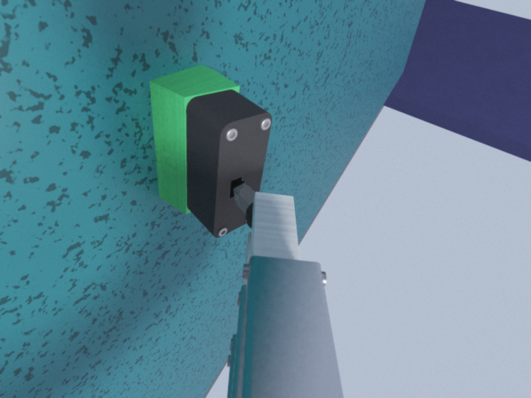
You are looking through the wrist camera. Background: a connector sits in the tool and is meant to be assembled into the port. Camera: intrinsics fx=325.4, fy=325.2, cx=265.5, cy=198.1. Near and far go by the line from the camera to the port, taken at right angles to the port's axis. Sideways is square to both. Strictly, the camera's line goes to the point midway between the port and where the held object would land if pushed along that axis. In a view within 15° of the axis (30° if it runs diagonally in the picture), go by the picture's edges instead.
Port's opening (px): (235, 187)
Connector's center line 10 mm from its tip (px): (251, 204)
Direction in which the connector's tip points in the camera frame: [-0.63, -0.58, 0.52]
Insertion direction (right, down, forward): [-0.66, -0.57, 0.49]
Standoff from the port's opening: 5.7 mm
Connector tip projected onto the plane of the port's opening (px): (232, 187)
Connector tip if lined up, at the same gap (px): (242, 193)
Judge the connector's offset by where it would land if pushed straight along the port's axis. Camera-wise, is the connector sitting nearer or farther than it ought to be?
nearer
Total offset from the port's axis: 2.6 mm
